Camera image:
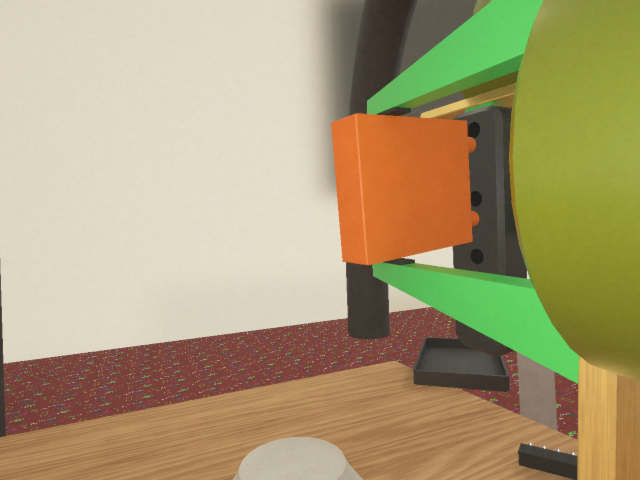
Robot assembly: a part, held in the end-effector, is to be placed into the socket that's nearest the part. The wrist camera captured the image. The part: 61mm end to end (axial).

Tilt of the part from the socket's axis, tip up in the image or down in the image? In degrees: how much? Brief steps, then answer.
Tip at (471, 182)
50 mm back along its center line: (376, 190)
If it were straight, that would be at (367, 186)
The difference has a component of 3.1 px down in the image
At about 3.18 px/mm, that's 3.1 / 3.18 = 1.0 mm
Its rear end leans asin(1.0 / 50) = 1° that way, so its tip points up in the image
Answer: Up, 1 deg

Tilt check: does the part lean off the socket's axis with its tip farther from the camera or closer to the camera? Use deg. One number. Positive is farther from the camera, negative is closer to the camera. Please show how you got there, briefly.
If it were straight, the part would be seen about 39° from end-on
It's seen about 34° from end-on
Its rear end leans 39 - 34 = 5° closer to the camera, so its tip points farther from the camera
Answer: +5

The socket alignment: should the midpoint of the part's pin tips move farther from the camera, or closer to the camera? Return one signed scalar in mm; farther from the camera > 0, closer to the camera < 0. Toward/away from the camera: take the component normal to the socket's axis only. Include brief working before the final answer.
Tip at (471, 182), socket at (474, 164)
Gap along the axis ≈ 11.3 mm
Pushed straight in, it lands at (490, 181)
Its miss has a component of 16.9 px closer to the camera
Scale that way ≈ 2.12 px/mm
Offset = 16.9 / 2.12 = 8.0 mm
Answer: +8.0

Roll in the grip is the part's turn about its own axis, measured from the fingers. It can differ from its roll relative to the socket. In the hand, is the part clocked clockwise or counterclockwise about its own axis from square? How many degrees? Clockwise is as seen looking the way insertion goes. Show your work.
Across its tip, its midline runs from (469, 137) to (473, 225)
Square in the fingers, that would run from (469, 137) to (473, 225)
So it's rolled about 0°
Answer: 0 deg

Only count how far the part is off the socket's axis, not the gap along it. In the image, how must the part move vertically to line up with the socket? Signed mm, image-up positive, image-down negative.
+6.8 mm
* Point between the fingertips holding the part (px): (375, 190)
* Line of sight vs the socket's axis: 38 deg
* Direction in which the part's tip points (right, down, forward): [0.82, -0.13, 0.56]
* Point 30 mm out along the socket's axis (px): (421, 165)
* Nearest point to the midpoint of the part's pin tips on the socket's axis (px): (455, 165)
